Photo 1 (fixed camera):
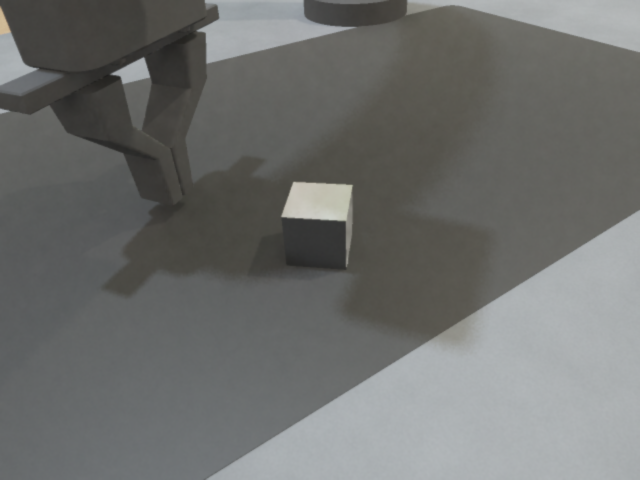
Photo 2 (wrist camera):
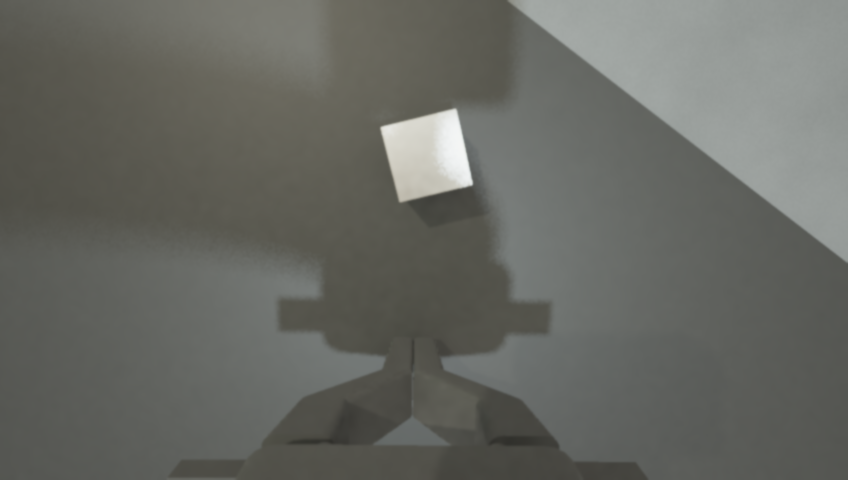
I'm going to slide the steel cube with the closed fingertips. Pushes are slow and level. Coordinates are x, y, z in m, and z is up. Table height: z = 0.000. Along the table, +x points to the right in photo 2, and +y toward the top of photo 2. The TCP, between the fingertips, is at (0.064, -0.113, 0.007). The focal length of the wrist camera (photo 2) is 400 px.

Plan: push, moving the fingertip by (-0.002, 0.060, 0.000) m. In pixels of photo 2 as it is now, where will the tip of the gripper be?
(406, 187)

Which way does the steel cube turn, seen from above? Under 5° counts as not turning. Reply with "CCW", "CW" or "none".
CW

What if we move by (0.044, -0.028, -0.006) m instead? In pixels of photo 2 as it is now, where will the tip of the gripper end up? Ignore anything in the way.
(529, 420)

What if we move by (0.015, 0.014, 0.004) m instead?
(459, 325)

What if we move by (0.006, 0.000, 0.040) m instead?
(436, 436)
